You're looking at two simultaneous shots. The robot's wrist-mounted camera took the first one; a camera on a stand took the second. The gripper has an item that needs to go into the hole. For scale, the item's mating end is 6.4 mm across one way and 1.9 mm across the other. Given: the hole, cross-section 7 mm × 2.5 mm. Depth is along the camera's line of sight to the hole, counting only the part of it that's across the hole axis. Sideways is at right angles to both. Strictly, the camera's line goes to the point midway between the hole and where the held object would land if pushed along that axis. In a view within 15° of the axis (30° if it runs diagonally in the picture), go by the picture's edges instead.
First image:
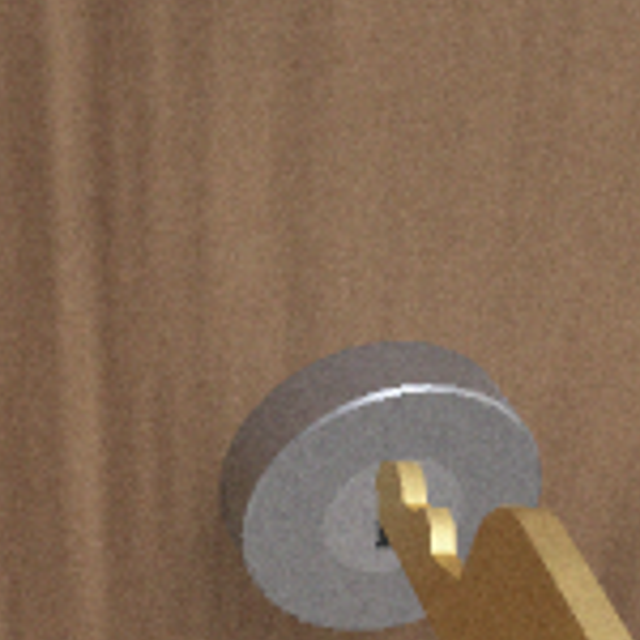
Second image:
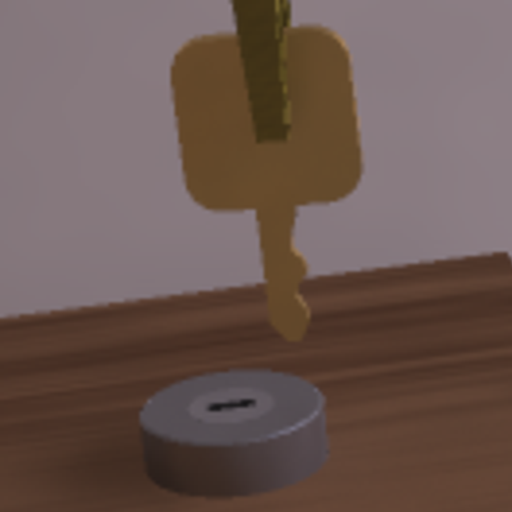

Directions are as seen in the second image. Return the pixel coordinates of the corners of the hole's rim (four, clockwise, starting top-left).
[206, 405], [254, 398], [256, 405], [208, 412]

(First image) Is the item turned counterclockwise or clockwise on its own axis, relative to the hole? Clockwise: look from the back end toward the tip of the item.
clockwise

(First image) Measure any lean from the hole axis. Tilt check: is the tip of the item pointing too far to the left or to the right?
right

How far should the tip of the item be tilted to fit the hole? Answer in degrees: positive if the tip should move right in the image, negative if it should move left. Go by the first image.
-2°

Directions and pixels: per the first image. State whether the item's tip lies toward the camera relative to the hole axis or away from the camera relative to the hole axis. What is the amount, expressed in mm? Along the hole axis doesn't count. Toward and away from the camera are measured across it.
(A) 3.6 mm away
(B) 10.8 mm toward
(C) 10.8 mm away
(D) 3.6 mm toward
B

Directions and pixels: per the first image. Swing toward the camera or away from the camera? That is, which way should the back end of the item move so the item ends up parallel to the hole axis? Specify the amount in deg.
0°

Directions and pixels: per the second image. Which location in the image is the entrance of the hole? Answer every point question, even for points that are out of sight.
[231, 405]

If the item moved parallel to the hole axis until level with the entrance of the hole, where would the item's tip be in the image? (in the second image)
[300, 387]

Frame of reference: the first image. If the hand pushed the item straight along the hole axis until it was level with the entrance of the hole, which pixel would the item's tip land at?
[361, 423]

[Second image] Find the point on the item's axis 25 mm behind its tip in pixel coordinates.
[274, 174]

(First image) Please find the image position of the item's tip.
[389, 469]

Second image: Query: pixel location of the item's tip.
[295, 338]

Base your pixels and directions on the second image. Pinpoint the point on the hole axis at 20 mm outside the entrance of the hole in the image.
[217, 276]

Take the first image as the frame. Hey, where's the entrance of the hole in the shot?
[392, 515]
